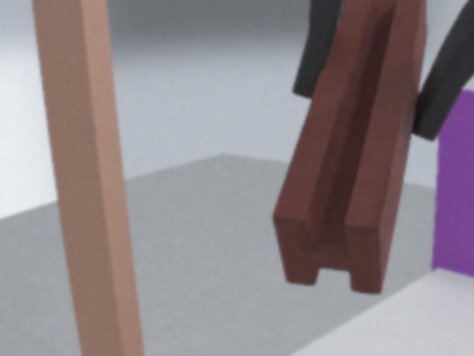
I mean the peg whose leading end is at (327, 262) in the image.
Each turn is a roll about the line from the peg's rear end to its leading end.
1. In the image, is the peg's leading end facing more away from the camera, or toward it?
Toward
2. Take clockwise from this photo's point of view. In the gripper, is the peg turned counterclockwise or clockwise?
Counterclockwise
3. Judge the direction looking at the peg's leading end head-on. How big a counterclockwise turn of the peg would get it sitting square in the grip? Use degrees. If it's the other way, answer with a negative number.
-20.2
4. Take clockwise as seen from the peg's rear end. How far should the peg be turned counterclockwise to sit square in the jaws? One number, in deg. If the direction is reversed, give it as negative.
+20.2
